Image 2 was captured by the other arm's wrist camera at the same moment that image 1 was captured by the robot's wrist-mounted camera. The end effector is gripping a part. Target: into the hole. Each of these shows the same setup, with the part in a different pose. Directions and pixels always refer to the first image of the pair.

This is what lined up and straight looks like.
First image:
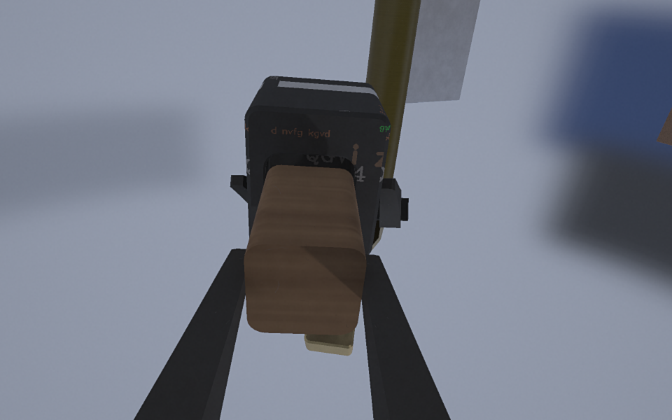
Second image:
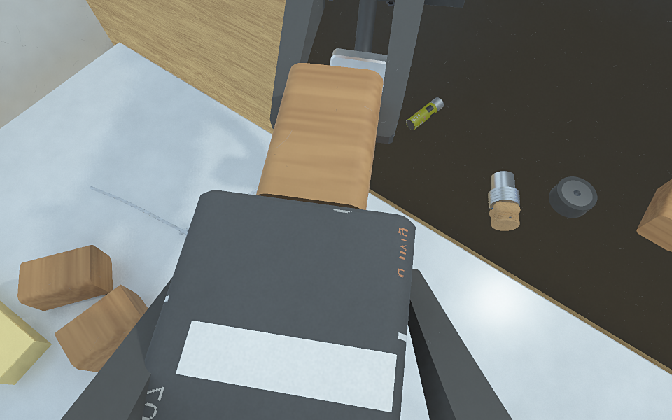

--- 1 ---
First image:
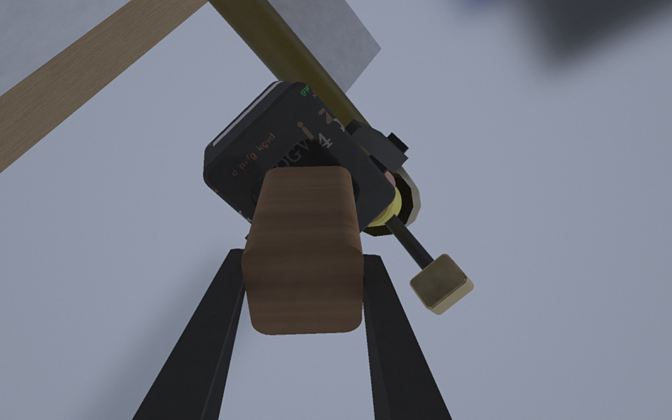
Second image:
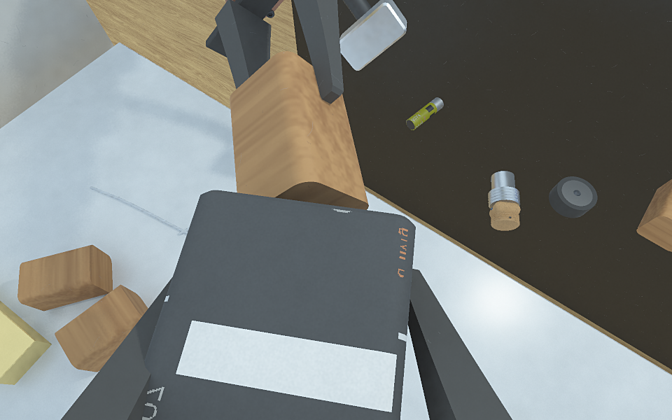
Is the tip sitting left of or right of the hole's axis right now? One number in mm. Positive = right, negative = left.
-1.7
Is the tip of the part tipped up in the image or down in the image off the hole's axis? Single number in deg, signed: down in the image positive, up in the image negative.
-12
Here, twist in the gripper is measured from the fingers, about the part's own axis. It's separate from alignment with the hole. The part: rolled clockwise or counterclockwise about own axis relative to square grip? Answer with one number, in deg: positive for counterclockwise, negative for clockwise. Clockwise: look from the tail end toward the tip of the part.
5

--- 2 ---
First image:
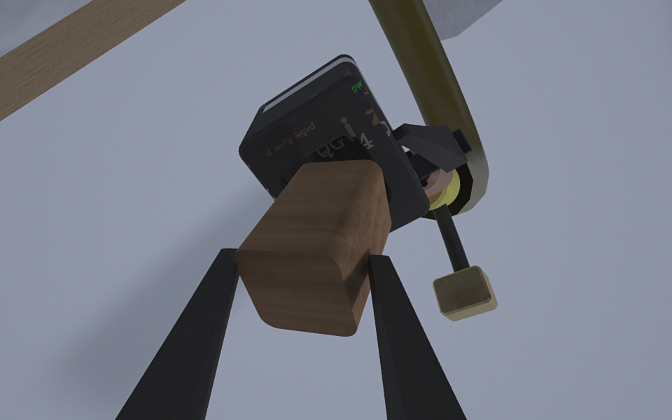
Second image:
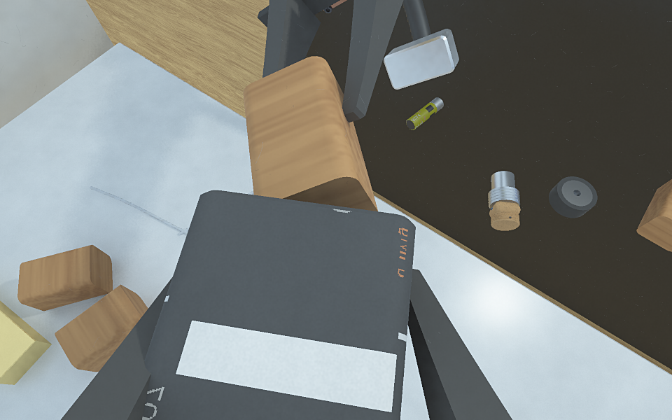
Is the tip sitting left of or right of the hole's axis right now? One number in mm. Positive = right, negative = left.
3.6
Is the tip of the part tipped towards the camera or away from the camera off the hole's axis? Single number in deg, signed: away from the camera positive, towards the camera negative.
-5
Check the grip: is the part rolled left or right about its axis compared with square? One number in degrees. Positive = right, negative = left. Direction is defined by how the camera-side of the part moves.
-18
